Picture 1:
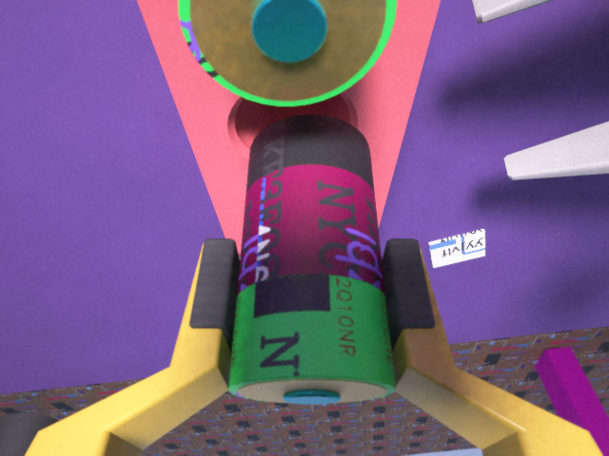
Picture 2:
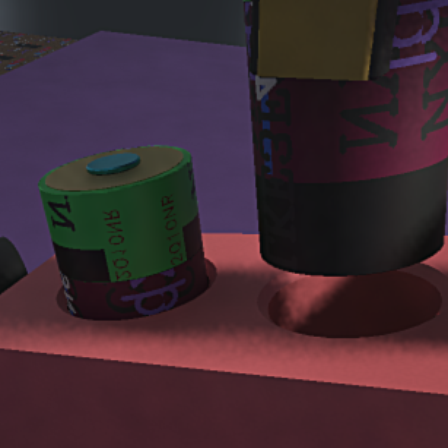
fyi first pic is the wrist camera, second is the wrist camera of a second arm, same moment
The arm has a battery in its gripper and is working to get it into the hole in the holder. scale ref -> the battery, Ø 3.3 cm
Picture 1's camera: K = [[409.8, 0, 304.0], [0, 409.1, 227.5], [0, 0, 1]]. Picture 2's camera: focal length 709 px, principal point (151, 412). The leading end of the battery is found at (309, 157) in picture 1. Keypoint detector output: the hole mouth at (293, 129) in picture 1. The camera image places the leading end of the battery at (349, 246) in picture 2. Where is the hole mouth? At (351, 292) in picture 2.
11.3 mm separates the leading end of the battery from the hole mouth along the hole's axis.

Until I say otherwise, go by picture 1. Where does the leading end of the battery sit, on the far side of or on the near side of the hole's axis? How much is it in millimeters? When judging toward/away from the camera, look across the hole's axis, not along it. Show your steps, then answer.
Picture 1: leading end at (309, 157), hole at (293, 129)
Picture 2: leading end at (349, 246), hole at (351, 292)
Let g be the gap along the axis, d the offset away from picture 1's camera, and s the offset to the right in picture 1
s ≈ 4.0 mm
In picture 1 it looks 7.7 mm out along the axis: 0.72 g + 0.7 d - 0.02 s = 7.7
In picture 2 it looks -0.4 mm across the axis (right is positive): -0.98 d - 0.2 s = -0.4
Solving: g = 11.2 mm, d = -0.4 mm
Answer: near side, 0.4 mm
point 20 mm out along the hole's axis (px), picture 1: (297, 185)
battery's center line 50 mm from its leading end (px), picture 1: (311, 338)
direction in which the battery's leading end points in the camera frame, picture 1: [0.00, -0.86, 0.51]
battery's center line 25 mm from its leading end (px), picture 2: (348, 102)
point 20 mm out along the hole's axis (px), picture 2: (350, 193)
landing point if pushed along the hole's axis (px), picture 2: (350, 301)
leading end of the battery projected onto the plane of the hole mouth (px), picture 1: (306, 127)

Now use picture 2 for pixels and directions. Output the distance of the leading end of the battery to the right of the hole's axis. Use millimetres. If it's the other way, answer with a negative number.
-0.4

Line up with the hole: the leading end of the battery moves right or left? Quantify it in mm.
right, 0.4 mm

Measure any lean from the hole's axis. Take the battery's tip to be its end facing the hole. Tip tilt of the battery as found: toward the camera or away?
As found, the tip is tilted 4° toward the camera.
